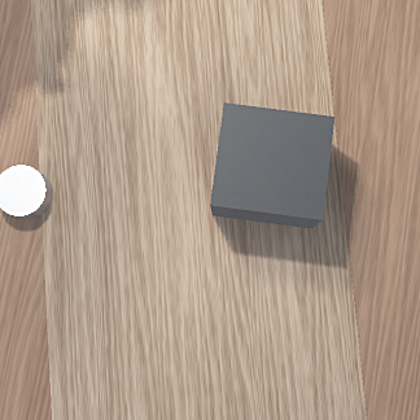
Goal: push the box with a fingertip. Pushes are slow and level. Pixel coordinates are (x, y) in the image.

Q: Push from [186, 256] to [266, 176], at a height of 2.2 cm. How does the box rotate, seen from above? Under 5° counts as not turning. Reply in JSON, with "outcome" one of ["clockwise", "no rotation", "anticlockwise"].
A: {"outcome": "clockwise"}
